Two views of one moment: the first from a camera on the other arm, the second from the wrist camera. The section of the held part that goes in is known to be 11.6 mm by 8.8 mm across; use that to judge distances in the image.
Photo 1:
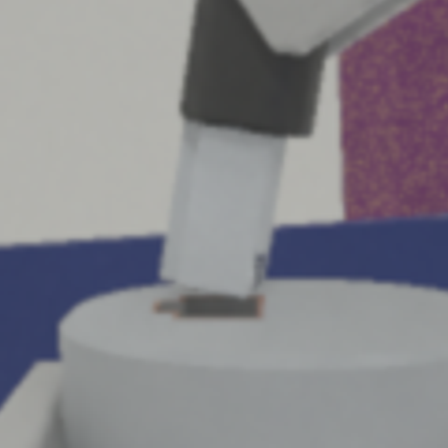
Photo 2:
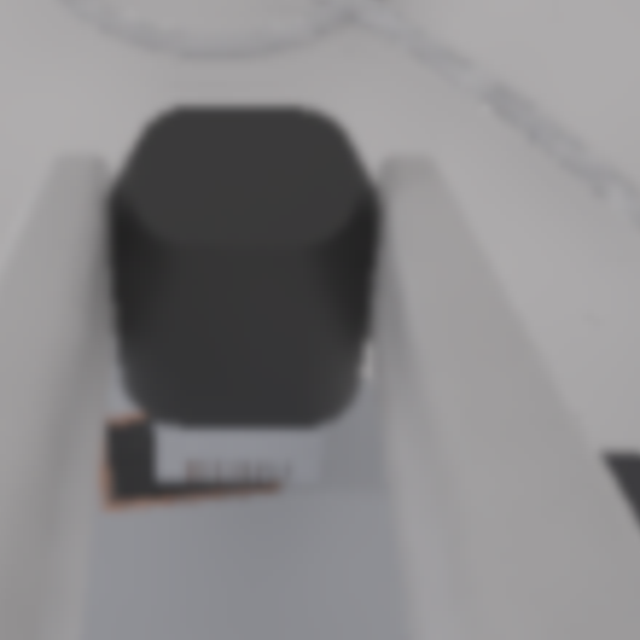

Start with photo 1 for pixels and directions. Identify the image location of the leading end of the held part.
(220, 288)

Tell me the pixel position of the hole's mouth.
(220, 306)

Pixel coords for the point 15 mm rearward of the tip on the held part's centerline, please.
(246, 128)

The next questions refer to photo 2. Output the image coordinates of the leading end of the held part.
(239, 439)

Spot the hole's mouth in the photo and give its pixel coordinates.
(187, 454)

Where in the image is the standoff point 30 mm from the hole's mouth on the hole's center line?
(149, 210)

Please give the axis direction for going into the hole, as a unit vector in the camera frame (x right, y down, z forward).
[0.09, 0.54, 0.84]

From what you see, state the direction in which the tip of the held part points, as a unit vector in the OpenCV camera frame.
[0.02, 0.41, 0.91]

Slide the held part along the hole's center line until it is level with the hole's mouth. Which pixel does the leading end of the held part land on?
(240, 447)

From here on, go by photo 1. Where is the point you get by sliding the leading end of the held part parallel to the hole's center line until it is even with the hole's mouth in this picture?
(220, 299)

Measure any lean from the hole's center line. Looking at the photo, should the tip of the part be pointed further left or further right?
It should be pointed further right.

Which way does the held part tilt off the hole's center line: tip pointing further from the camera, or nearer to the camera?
Nearer

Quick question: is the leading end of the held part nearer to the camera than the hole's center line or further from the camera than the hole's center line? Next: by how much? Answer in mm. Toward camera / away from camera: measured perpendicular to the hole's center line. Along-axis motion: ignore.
3.9 mm further

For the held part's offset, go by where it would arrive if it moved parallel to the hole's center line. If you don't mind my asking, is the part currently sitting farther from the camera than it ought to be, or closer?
farther

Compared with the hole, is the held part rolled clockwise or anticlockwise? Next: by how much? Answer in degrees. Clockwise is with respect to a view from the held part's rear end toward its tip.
7 degrees clockwise

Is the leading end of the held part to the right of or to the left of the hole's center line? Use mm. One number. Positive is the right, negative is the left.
0.1

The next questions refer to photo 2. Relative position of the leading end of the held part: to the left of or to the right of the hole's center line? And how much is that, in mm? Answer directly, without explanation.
3.9 mm right
